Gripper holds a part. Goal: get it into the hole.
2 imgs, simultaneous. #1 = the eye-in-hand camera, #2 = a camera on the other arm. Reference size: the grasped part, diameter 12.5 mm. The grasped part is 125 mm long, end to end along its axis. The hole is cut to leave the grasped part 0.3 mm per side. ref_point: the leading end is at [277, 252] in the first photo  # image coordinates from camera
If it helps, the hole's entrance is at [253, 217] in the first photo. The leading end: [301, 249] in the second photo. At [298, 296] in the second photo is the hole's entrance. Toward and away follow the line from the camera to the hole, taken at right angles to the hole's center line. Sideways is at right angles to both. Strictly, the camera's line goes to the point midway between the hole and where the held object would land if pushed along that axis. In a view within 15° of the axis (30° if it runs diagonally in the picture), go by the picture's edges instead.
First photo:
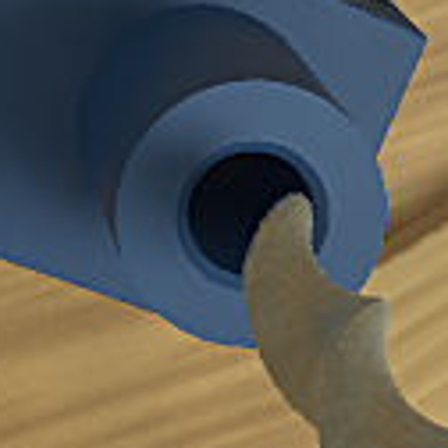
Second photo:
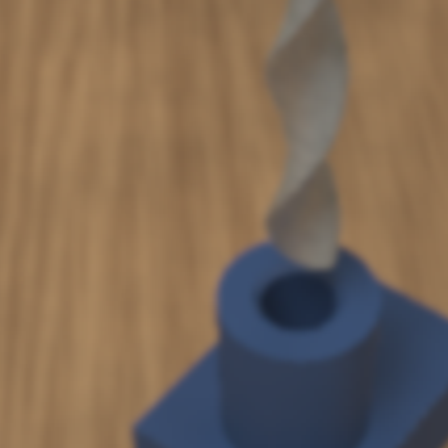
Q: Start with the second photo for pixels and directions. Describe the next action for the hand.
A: It's lined up and straight, so guide it straight in.
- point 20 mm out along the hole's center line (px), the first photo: [291, 282]
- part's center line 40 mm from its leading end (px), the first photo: [368, 405]
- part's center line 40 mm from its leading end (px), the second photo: [306, 61]
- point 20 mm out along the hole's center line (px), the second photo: [300, 214]
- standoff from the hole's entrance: 12.0 mm
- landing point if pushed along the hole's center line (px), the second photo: [300, 297]
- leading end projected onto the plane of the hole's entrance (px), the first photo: [255, 214]
